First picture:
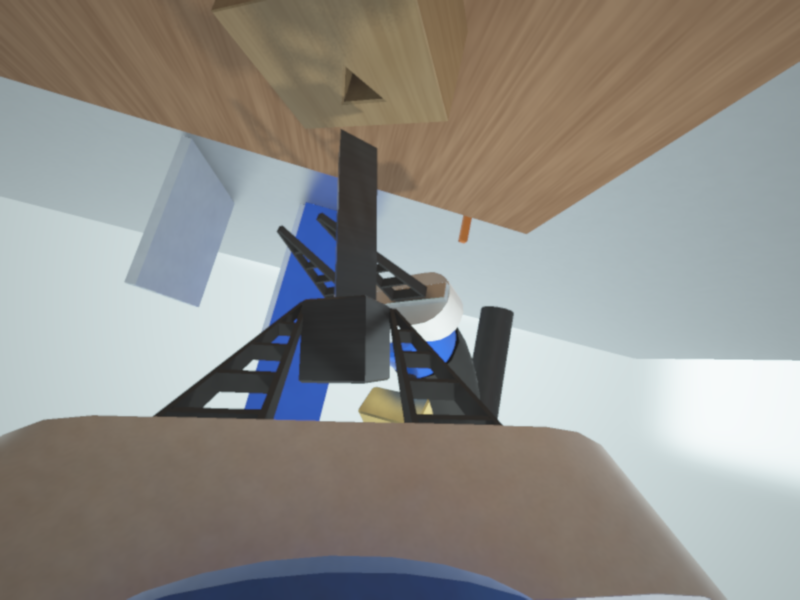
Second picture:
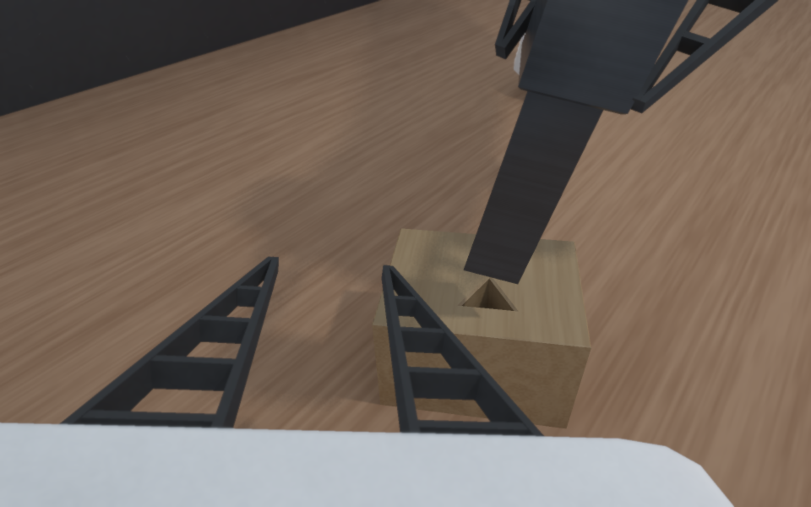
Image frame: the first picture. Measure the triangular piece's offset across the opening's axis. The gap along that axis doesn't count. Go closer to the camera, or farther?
Closer.
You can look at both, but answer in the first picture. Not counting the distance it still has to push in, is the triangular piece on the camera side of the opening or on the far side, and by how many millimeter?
On the far side, 6.1 mm.
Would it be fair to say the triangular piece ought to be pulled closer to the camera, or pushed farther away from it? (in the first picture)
pulled
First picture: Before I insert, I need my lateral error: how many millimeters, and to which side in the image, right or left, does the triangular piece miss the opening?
4.5 mm, right
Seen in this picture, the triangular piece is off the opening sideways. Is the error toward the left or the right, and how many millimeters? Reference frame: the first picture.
Toward the right, 4.5 mm
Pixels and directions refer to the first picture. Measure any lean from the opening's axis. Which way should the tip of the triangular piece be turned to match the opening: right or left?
Right
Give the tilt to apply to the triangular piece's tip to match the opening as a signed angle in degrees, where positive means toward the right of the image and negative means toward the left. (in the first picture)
+13°
